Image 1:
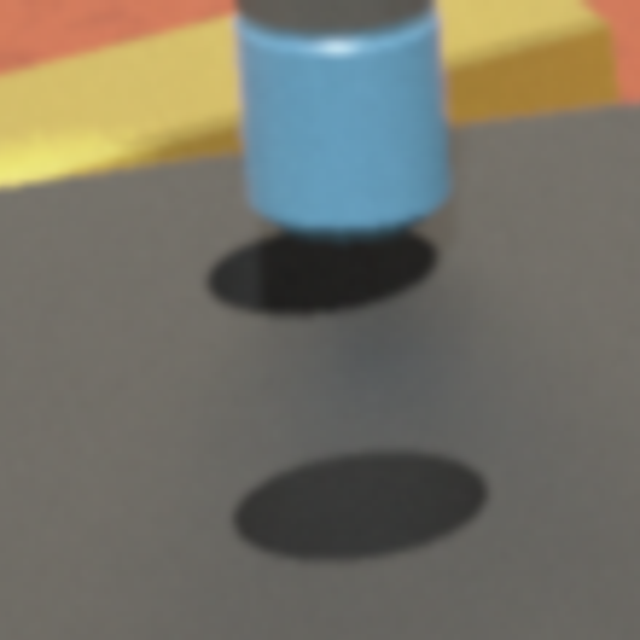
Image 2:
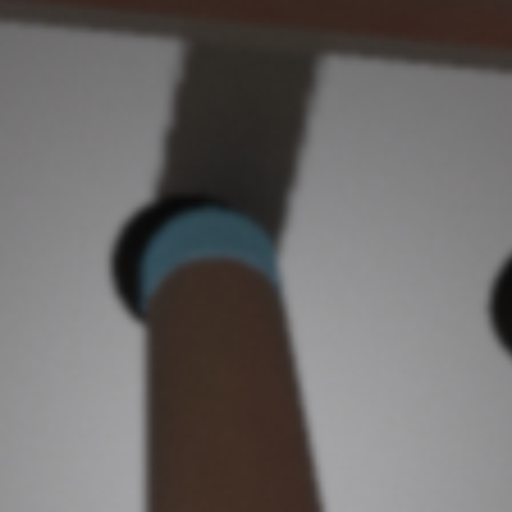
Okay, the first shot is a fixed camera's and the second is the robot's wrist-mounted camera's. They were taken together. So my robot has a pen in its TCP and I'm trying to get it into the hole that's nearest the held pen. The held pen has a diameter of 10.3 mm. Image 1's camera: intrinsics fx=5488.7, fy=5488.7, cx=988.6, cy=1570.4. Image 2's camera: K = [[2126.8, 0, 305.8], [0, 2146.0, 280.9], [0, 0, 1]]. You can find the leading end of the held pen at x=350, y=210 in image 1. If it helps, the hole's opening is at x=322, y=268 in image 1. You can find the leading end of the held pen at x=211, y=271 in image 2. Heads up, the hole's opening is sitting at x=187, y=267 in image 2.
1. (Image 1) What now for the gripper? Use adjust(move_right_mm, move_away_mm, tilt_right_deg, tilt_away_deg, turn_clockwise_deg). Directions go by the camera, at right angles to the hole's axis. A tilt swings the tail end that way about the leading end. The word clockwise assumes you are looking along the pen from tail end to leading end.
adjust(-1.8, -0.8, -4, -1, 0)
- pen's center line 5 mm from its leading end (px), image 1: x=343, y=114
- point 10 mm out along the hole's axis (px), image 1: x=293, y=78
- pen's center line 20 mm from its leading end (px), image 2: x=221, y=374
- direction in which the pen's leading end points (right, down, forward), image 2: [-0.07, -0.34, 0.94]
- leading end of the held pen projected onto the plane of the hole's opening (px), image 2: x=212, y=260
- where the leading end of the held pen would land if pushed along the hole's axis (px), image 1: x=357, y=257
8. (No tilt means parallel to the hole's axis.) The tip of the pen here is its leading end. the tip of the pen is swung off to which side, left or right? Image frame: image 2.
left
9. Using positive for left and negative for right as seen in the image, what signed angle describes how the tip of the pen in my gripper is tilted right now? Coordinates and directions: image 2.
4°
